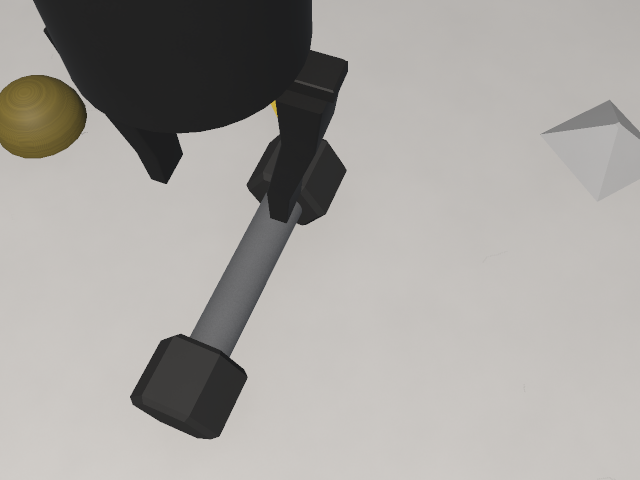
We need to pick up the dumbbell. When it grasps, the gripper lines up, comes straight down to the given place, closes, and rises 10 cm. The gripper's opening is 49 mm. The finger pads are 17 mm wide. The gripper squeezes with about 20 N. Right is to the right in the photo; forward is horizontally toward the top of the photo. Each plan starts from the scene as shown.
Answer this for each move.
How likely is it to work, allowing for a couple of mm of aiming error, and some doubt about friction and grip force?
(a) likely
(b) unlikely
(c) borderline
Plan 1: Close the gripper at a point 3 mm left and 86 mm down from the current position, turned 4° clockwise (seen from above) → b
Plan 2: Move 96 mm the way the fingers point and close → a
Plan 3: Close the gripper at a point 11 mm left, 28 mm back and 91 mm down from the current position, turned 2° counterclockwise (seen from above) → b
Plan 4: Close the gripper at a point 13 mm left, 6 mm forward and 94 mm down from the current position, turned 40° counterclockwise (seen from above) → b
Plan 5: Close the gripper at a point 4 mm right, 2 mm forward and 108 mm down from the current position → a
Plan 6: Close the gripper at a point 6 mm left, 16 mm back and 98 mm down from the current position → c
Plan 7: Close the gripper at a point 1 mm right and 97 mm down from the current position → a
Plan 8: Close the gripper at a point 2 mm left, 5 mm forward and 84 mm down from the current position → b
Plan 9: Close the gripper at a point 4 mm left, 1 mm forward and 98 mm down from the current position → a
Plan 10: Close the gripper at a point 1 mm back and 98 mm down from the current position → a
